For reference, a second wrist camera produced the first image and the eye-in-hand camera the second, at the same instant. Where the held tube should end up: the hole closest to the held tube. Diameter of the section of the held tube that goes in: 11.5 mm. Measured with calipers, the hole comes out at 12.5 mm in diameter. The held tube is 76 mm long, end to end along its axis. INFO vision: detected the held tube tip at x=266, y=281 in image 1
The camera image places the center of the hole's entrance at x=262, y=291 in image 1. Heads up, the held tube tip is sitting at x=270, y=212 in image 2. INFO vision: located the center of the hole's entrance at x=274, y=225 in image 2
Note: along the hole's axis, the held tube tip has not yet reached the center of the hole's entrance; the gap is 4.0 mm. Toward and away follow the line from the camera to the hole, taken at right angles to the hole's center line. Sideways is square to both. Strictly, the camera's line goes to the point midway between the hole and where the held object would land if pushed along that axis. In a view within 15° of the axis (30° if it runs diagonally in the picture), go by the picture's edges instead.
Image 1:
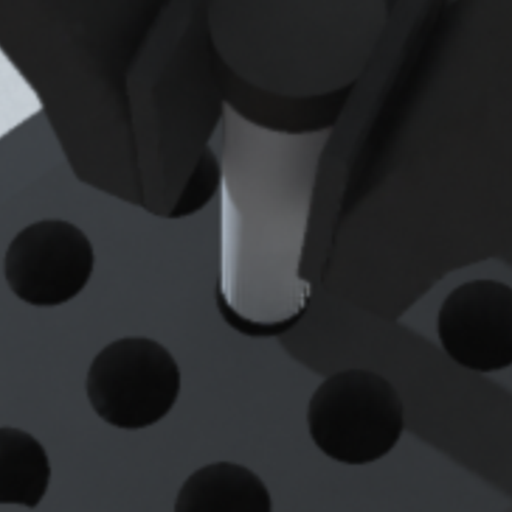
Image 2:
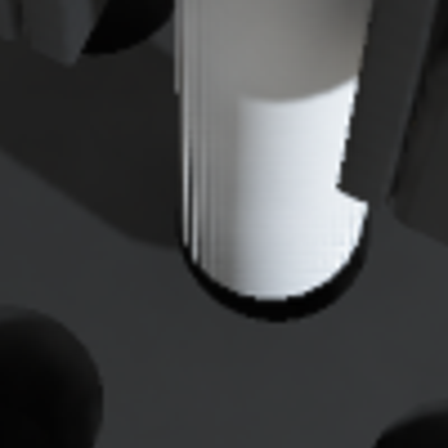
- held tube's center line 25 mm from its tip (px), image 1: x=273, y=220
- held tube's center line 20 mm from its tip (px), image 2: x=281, y=114
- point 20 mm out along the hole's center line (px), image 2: x=324, y=141
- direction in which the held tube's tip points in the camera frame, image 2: [0.00, 0.16, 0.99]
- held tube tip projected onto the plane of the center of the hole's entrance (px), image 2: x=261, y=227
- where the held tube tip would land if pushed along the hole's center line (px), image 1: x=268, y=290

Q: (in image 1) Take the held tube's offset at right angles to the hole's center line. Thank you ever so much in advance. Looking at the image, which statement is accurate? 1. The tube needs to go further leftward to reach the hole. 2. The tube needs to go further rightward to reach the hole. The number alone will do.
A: 1

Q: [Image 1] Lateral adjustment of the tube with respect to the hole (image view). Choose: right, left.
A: Left

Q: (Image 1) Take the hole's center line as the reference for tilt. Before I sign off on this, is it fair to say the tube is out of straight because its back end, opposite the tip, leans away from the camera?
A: No

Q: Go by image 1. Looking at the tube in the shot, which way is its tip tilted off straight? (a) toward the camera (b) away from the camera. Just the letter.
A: b

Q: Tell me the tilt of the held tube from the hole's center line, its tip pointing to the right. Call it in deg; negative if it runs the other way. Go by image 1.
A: -6
